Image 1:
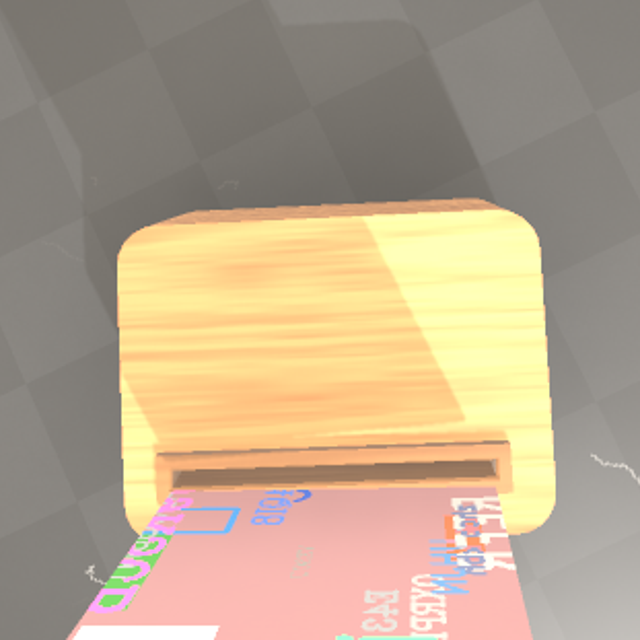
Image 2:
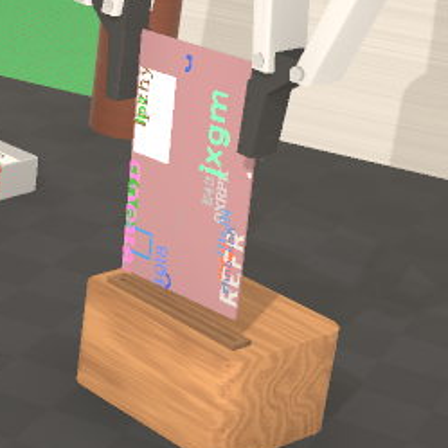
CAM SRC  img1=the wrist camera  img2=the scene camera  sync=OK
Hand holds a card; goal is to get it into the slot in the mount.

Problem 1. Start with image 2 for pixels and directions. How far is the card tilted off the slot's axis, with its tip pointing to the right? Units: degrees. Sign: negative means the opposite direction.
2.1
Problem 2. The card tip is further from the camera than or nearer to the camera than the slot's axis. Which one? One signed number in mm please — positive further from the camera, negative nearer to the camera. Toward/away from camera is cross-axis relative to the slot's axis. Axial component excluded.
-0.6
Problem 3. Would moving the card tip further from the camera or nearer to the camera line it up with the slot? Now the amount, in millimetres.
further, 0.6 mm
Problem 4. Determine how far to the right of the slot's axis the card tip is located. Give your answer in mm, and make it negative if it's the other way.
-0.6
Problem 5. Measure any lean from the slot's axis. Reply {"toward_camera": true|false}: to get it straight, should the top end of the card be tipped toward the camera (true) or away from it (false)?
{"toward_camera": true}
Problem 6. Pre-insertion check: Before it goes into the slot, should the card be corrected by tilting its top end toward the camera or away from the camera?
Its top end should be tilted 1.9° toward the camera.
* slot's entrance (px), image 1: (332, 474)
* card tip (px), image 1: (331, 491)
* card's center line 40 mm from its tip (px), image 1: (301, 614)
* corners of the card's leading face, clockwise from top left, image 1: (179, 490), (487, 486), (487, 491), (180, 496)
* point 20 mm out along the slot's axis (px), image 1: (327, 522)
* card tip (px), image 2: (177, 293)
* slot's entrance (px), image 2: (176, 307)
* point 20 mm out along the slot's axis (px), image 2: (184, 254)
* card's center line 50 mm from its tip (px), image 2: (190, 153)
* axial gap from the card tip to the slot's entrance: 5.5 mm
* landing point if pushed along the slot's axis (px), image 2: (175, 307)
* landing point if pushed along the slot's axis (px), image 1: (332, 479)
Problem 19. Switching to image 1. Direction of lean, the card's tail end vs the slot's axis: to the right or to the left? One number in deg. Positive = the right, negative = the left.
-2.8
